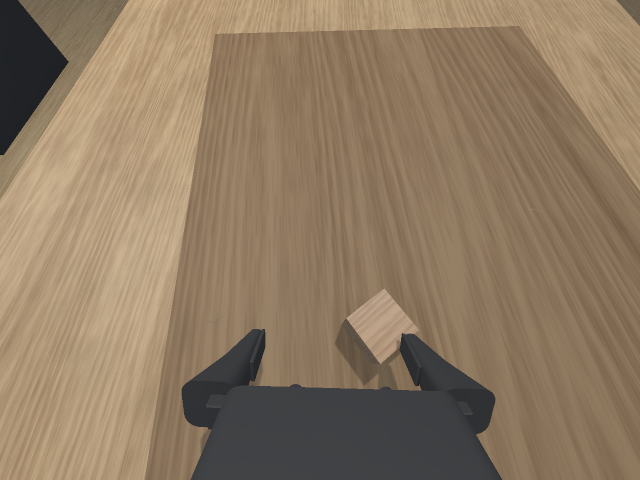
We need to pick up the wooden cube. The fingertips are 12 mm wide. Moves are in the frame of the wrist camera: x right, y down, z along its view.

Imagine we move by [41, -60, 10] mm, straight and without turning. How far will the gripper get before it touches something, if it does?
All the way
